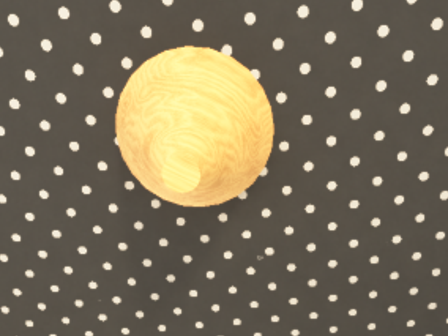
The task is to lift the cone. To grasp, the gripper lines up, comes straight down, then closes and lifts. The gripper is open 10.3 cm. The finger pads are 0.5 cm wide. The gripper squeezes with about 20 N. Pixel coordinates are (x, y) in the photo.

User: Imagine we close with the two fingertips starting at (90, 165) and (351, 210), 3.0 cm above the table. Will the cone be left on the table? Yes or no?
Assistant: Yes
